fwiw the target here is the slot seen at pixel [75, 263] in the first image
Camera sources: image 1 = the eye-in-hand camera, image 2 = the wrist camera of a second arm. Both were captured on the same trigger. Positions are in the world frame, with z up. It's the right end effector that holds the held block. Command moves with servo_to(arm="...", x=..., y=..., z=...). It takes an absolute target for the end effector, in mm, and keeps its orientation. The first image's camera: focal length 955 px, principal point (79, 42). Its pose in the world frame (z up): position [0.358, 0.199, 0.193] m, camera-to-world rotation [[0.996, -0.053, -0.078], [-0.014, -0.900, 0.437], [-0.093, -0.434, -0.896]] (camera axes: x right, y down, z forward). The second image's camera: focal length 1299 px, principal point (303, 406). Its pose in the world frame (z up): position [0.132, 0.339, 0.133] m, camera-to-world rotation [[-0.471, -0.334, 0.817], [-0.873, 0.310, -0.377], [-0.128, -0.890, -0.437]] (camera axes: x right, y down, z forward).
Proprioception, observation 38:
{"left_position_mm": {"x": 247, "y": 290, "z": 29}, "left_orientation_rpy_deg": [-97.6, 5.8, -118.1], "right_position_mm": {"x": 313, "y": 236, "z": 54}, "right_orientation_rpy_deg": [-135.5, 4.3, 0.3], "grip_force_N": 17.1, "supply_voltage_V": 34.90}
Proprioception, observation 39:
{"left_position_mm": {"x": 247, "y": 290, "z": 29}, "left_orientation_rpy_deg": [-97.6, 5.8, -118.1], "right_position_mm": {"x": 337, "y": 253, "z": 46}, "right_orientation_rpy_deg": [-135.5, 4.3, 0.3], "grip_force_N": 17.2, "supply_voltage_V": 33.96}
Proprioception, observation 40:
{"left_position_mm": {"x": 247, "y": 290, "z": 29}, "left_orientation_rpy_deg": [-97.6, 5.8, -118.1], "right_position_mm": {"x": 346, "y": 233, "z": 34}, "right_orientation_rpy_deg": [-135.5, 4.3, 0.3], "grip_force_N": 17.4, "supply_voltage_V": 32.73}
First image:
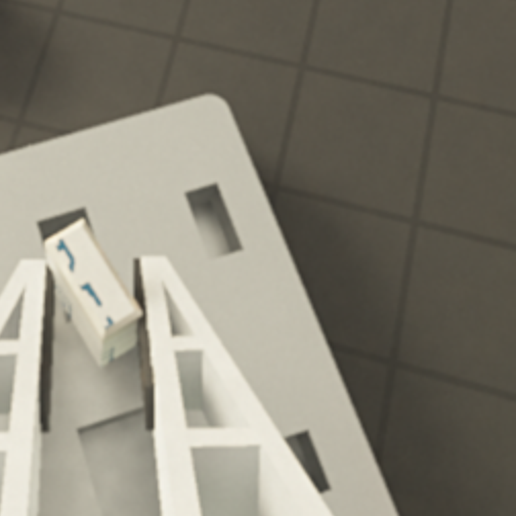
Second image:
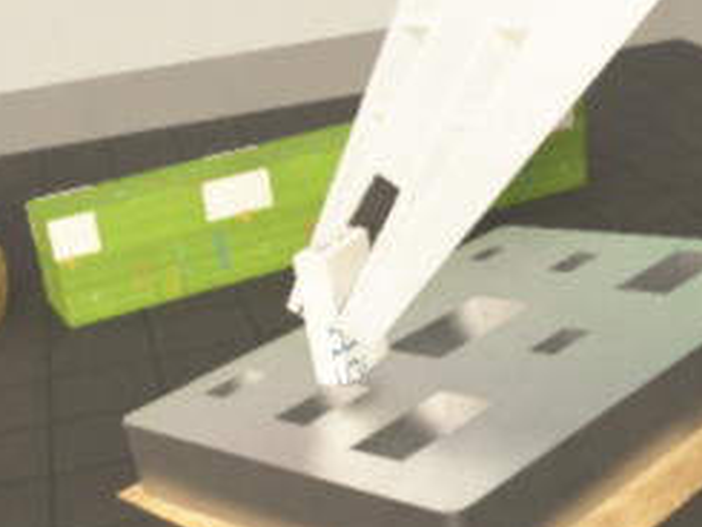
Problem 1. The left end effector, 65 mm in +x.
servo_to(arm="left", x=312, y=290, z=29)
